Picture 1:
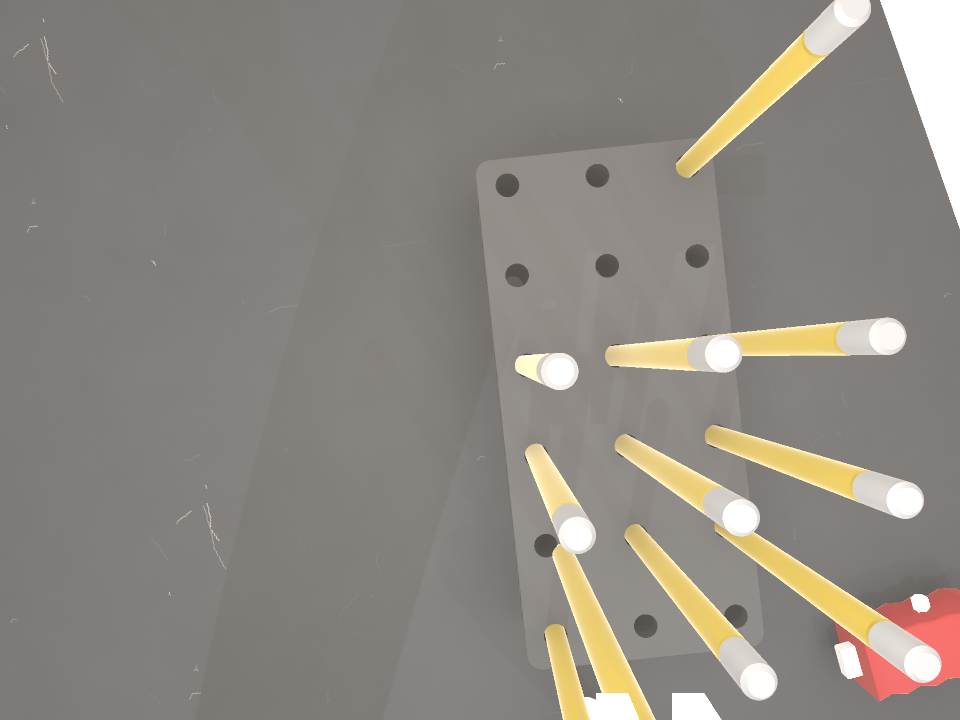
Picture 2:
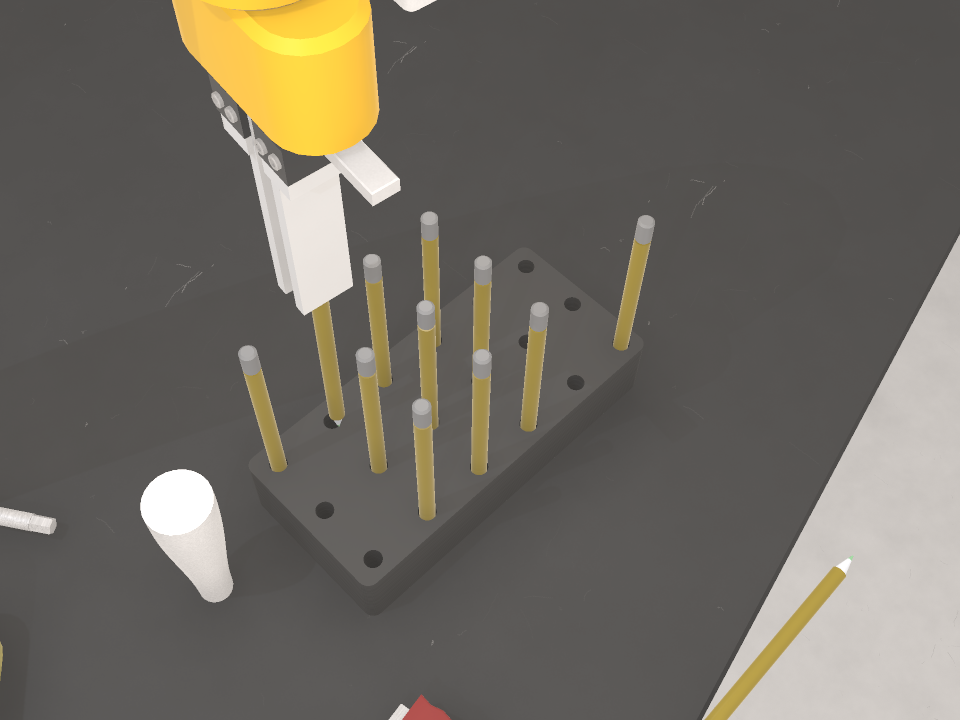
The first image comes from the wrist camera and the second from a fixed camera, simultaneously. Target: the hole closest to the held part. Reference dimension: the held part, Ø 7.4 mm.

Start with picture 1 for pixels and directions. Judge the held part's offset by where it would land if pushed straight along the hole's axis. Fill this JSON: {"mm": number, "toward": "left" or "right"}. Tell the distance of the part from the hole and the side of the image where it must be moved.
{"mm": 4.4, "toward": "left"}
